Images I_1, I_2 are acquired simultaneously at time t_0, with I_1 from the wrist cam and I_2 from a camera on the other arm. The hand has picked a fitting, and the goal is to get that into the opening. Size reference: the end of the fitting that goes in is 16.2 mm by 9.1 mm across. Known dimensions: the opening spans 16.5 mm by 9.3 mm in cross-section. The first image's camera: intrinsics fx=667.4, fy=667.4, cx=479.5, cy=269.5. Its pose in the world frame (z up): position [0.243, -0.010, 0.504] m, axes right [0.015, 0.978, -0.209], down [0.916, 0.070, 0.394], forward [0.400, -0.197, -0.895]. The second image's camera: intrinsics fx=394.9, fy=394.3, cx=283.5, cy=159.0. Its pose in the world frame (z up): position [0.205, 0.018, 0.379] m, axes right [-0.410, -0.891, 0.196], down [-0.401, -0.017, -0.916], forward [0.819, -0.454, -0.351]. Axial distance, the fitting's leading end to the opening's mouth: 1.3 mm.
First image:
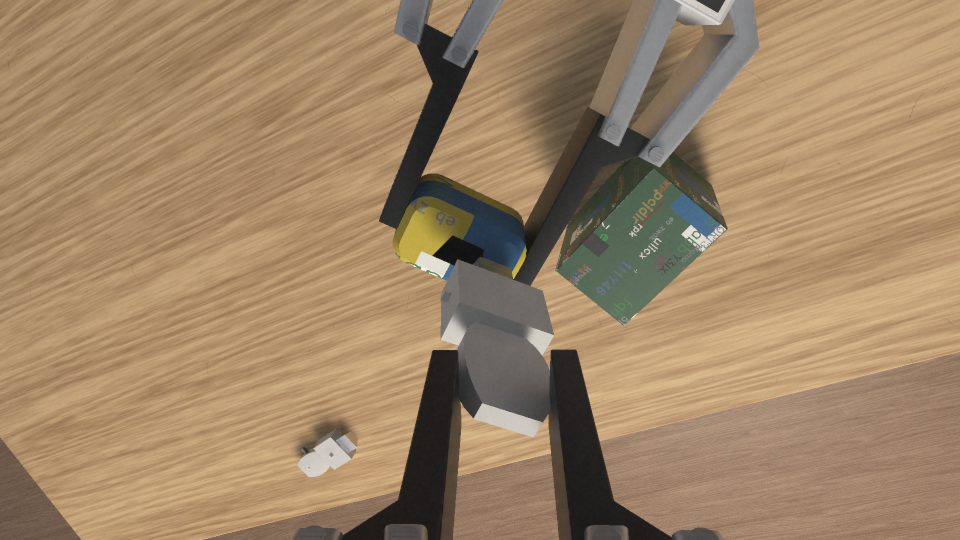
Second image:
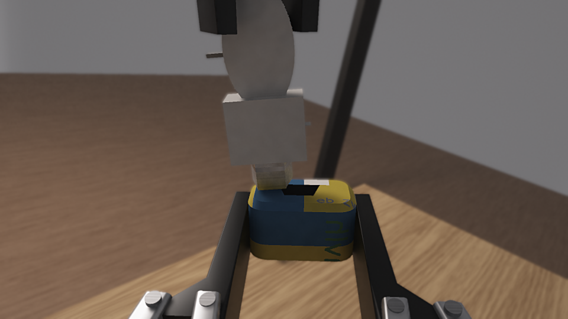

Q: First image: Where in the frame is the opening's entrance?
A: (462, 254)
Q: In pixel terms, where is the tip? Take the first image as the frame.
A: (489, 273)
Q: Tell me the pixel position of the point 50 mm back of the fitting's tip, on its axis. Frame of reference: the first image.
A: (501, 370)
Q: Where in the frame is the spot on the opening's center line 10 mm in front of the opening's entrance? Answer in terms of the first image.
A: (460, 269)
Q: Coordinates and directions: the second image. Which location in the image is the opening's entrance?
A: (299, 189)
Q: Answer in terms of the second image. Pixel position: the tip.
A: (272, 184)
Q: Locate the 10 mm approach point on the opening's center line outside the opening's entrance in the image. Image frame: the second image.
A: (299, 166)
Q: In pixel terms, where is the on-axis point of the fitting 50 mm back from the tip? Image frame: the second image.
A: (259, 53)
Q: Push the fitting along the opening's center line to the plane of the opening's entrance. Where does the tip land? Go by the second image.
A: (272, 187)
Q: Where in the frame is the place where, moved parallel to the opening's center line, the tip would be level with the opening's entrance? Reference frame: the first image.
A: (489, 271)
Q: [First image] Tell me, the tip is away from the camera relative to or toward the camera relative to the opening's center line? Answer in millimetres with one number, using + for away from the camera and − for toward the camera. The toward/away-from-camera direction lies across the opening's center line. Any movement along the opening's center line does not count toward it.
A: 5.5
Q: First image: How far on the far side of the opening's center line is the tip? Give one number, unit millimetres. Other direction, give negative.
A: 5.5
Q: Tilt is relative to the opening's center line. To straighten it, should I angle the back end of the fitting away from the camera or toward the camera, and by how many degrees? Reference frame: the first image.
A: Toward the camera, 2 degrees
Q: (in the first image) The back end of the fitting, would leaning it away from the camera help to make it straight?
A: No
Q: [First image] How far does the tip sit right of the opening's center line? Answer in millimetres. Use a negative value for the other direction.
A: 8.9
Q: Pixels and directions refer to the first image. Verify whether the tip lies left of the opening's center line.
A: No
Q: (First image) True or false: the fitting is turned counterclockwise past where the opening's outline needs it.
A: True
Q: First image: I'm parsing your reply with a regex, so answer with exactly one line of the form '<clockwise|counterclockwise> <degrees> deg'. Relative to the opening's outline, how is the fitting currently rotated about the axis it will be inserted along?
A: counterclockwise 2 deg
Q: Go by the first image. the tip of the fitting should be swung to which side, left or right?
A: right
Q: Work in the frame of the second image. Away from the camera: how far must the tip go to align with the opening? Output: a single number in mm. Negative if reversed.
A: -2.0
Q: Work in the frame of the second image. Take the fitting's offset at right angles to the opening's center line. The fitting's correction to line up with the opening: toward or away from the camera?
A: Toward
